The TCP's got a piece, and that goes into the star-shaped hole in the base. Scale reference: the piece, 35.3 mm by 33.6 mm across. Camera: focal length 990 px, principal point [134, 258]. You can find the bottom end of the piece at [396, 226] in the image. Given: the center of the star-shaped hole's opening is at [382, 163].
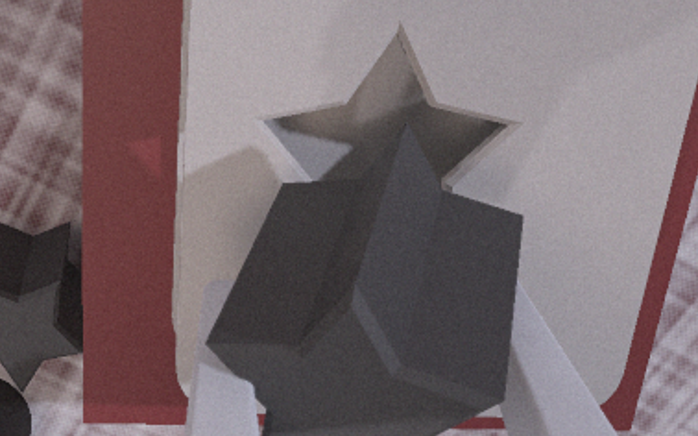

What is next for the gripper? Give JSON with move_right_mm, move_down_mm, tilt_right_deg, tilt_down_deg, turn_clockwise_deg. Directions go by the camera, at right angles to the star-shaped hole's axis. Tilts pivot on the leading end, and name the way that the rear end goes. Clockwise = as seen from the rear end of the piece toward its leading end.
{"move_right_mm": 0.3, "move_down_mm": -5.9, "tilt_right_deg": 21, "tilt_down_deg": -11, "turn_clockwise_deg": 2}
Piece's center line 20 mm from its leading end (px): [374, 302]
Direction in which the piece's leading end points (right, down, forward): [0.35, -0.55, 0.76]

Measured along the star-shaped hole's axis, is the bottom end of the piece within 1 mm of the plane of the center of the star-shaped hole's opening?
No
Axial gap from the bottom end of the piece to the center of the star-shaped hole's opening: 13 mm
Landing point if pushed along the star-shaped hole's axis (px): [377, 196]
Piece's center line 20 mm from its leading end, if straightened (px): [432, 282]
